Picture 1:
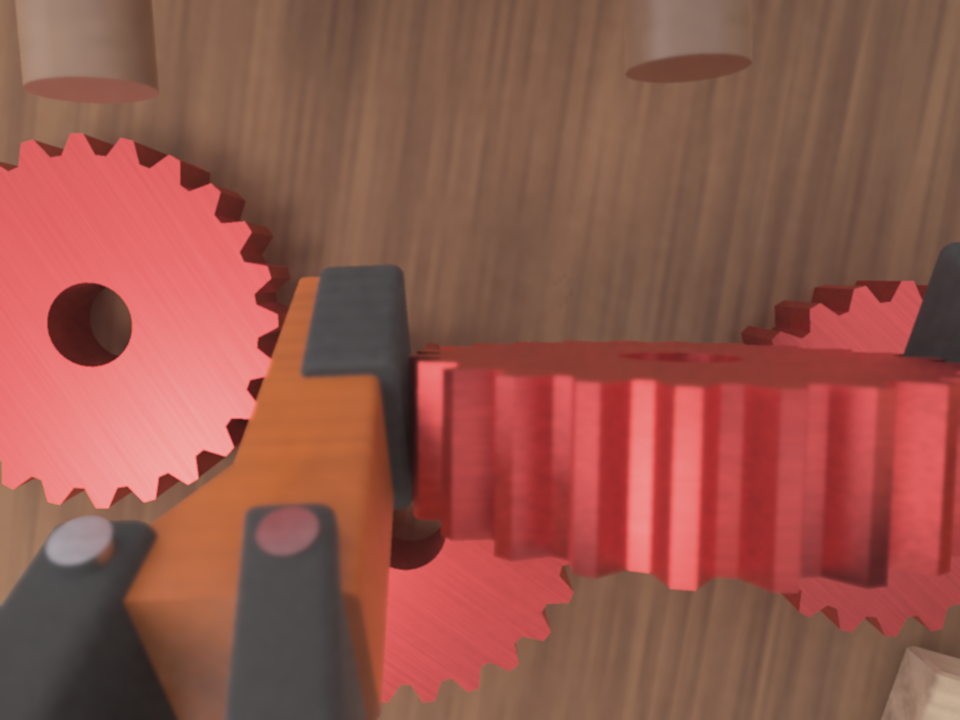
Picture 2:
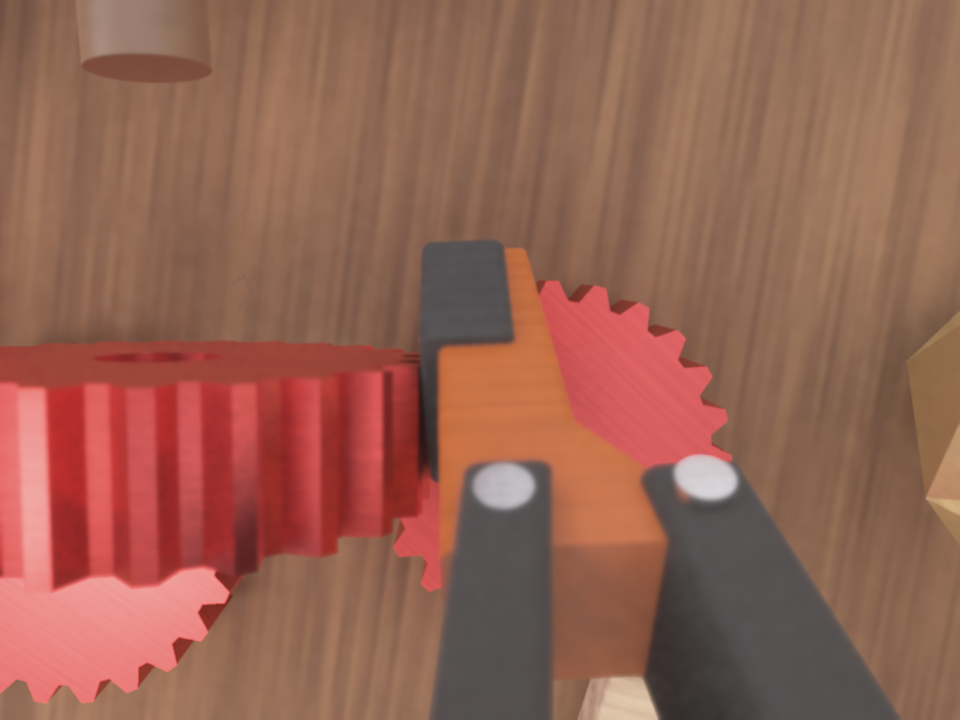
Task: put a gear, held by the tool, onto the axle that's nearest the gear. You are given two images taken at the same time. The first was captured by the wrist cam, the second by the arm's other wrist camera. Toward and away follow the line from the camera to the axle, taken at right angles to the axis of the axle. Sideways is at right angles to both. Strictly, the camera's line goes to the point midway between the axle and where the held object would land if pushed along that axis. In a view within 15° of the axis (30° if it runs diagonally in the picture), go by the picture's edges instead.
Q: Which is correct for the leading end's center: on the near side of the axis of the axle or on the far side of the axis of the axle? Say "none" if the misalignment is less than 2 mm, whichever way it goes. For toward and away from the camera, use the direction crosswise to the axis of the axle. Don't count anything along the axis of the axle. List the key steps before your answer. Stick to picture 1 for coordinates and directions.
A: Picture 1: leading end at (680, 357), axle at (687, 69)
Picture 2: leading end at (159, 357), axle at (148, 69)
Let g be the gap along the axis, d the offset away from picture 1's camera, and s the offset to the right in picture 1
s ≈ -1.2 mm
In picture 1 it looks 30.5 mm out along the axis: 0.98 g + 0.21 d = 30.5
In picture 2 it looks -1.2 mm across the axis (right is positive): 0.56 d + 0.83 s = -1.2
Solving: g = 31.2 mm, d = -0.4 mm
So: none

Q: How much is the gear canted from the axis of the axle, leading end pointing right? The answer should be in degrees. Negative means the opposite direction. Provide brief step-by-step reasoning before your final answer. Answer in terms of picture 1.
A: Leading end at (680, 357)
10 mm back along its center line: (678, 445)
If it were straight, that would be at (682, 445)
The difference has a component of 4.1 px left
At about 9.1 px/mm, that's 4.1 / 9.1 = 0.5 mm
Its back end leans asin(0.5 / 10) = 3° that way, so its leading end points right
So: 3

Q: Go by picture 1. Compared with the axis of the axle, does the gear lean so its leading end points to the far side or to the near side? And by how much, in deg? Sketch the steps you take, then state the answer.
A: If it were straight, the gear would be seen about 96° from end-on
It's seen about 94° from end-on
Its back end leans 96 - 94 = 2° to the near side, so its leading end points to the far side
So: 2 degrees to the far side

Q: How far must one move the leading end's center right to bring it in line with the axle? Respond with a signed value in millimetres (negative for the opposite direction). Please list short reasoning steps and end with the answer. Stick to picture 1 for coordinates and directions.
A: Leading end at (680, 357), axle at (687, 69)
Gap along the axis ≈ 31.2 mm
Pushed straight on, it lands at (676, 69)
Its miss has a component of 11.6 px left
Scale that way ≈ 9.55 px/mm
Offset = 11.6 / 9.55 = 1.2 mm
So: 1.2
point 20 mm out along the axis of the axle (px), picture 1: (690, 255)
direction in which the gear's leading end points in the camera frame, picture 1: [0.01, -1.00, -0.08]
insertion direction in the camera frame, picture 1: [-0.04, -0.99, -0.10]
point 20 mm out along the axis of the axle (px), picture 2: (163, 255)
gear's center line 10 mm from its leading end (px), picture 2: (161, 445)
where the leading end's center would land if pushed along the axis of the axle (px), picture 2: (136, 69)

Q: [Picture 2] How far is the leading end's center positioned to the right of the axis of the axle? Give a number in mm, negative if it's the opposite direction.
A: -1.2

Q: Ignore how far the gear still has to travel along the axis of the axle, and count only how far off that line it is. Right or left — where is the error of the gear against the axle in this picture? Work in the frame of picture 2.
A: Left
